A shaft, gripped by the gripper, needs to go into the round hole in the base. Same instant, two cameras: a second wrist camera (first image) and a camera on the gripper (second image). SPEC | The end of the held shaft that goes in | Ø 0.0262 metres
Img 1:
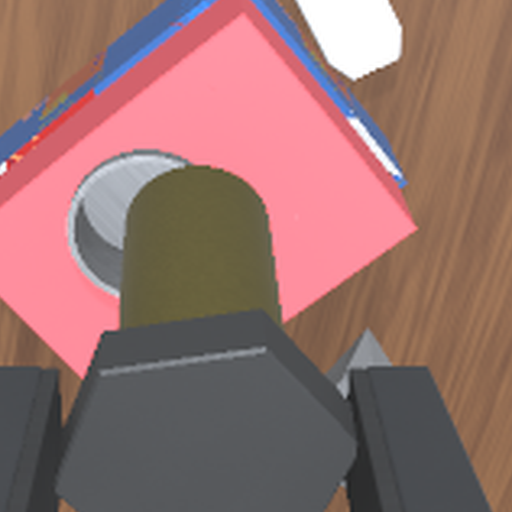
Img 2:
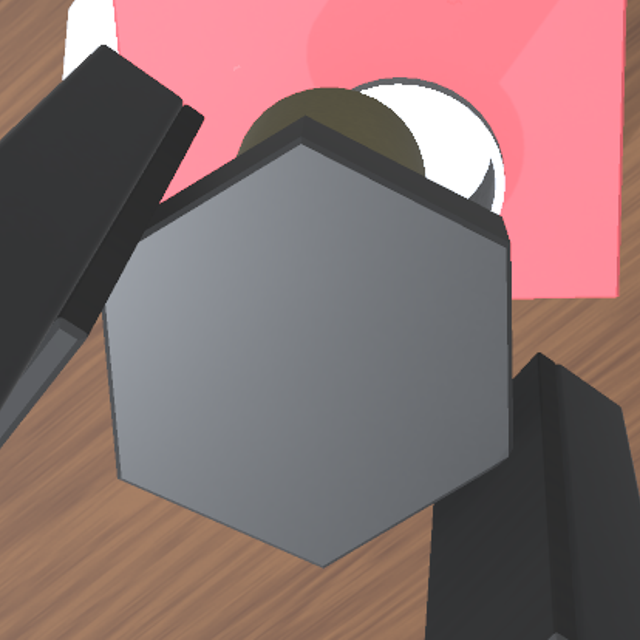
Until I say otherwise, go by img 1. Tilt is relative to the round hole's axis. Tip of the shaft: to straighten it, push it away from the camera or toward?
Away
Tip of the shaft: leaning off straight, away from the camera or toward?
Toward
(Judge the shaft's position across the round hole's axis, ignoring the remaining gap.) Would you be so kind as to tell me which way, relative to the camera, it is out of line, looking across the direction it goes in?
Toward the camera
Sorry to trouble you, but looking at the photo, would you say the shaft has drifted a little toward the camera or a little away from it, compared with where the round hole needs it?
toward
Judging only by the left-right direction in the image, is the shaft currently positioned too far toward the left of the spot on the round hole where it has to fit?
No
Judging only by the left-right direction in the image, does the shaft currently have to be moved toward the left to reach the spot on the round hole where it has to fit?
Yes
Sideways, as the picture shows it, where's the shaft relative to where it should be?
Too far right
